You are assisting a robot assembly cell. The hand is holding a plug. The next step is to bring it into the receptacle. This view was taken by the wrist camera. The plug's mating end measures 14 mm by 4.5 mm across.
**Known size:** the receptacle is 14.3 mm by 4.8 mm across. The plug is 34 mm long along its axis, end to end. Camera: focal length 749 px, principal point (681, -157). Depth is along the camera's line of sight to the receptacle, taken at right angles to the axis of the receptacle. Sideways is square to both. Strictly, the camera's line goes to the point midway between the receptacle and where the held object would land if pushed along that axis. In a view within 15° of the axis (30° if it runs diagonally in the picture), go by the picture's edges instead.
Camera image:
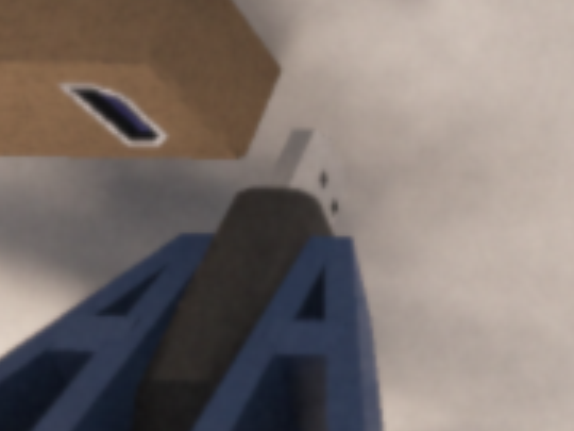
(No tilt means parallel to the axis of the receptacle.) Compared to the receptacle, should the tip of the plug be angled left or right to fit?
Left.
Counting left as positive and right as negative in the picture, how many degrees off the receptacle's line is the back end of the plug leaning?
4.8°
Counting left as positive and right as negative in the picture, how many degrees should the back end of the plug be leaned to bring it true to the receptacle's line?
-4.8°
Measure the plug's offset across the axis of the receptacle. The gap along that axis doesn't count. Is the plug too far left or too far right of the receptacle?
right
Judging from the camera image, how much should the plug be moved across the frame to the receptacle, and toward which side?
23.6 mm toward the left
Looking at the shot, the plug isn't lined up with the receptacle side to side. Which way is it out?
Right
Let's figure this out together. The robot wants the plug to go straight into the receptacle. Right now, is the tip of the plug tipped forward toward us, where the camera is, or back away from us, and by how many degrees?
Back away from us, 8.6 degrees.
